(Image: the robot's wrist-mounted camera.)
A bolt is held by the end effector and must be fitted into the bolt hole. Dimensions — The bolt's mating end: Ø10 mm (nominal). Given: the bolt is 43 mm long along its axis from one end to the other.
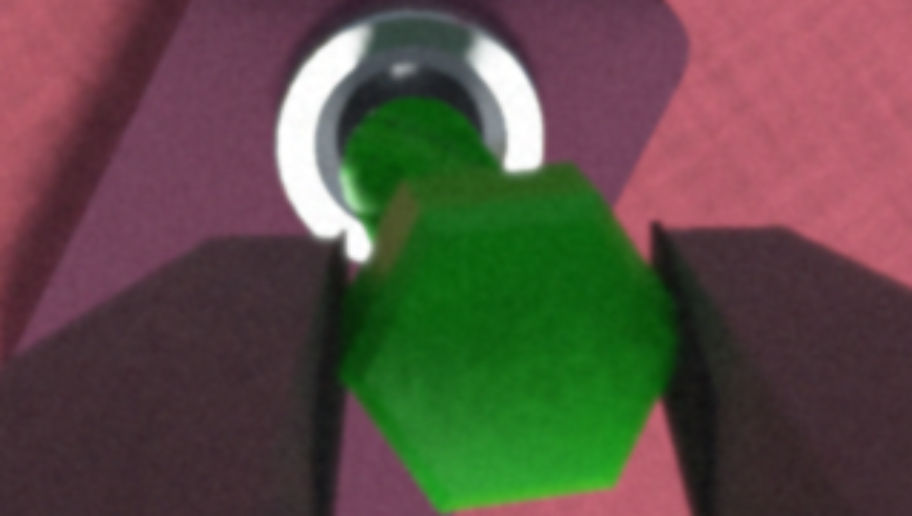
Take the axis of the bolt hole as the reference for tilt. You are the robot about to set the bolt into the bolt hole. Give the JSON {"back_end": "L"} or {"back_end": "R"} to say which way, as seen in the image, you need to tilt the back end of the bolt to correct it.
{"back_end": "L"}
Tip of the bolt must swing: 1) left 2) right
2
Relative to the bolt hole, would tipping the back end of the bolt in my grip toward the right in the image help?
No
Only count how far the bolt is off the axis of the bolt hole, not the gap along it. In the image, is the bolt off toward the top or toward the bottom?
Top
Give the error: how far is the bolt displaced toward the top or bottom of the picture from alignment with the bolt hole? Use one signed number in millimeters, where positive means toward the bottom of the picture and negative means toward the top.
-0.7 mm
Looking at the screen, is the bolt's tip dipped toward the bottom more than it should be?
Yes
